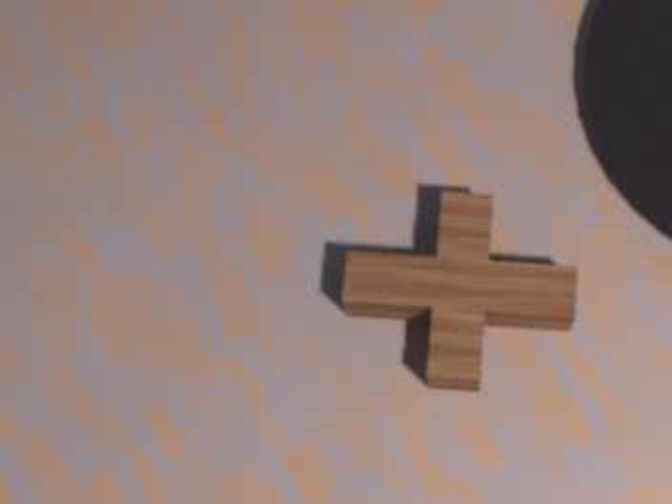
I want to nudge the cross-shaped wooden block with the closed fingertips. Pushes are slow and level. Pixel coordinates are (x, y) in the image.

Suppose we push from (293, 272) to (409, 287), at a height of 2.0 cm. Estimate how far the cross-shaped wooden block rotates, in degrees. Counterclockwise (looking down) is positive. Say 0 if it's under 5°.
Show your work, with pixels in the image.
In the image, it goes mostly right.
The center of mass is at (460, 292).
The push's line passes through the center of mass.
Pushing right, through the center of mass, slides it with almost no turn.
Answer: 0
